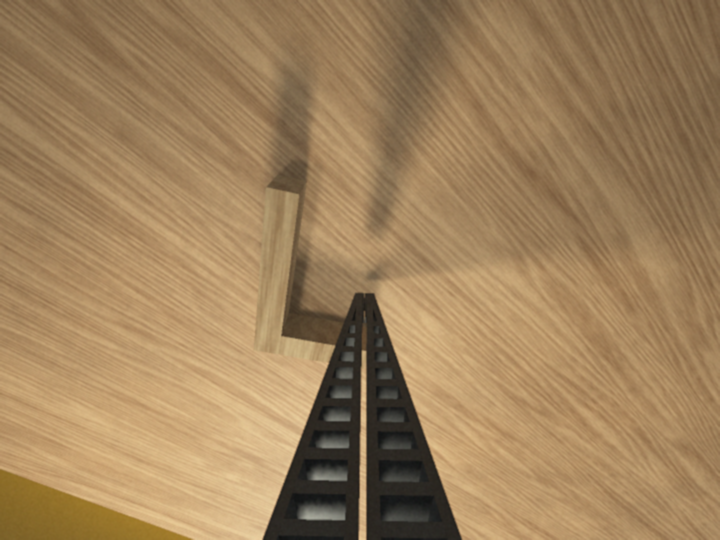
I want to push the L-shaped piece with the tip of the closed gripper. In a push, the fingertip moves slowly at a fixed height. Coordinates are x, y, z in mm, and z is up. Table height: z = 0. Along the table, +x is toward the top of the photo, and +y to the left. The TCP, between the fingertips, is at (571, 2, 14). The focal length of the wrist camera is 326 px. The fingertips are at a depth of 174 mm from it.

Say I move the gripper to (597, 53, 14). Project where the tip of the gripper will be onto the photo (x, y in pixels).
(262, 252)

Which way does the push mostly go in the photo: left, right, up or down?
left

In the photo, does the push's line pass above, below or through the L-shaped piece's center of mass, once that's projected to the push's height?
Above it

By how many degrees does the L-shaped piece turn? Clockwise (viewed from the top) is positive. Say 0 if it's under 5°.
-20
